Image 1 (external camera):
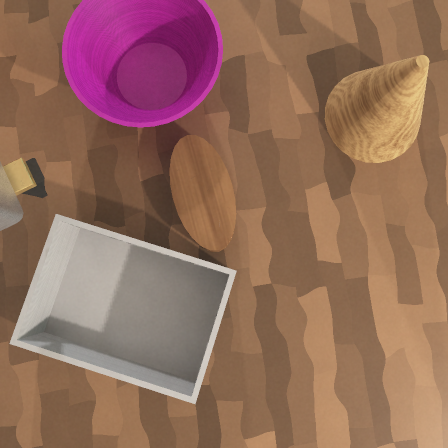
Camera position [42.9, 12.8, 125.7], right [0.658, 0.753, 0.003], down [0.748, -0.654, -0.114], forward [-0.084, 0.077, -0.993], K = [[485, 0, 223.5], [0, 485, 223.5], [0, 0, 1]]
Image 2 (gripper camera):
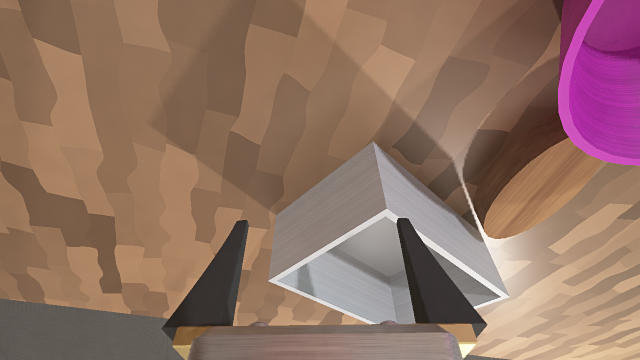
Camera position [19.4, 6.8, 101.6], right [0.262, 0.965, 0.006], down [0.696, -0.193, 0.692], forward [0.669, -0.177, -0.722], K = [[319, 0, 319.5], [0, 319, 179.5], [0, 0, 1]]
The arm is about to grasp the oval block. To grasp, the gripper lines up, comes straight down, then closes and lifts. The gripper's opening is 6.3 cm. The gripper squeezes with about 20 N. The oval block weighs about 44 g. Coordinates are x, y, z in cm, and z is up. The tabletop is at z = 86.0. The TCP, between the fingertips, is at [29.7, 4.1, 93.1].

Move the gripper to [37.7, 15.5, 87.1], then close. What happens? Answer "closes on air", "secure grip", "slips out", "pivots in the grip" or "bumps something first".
secure grip
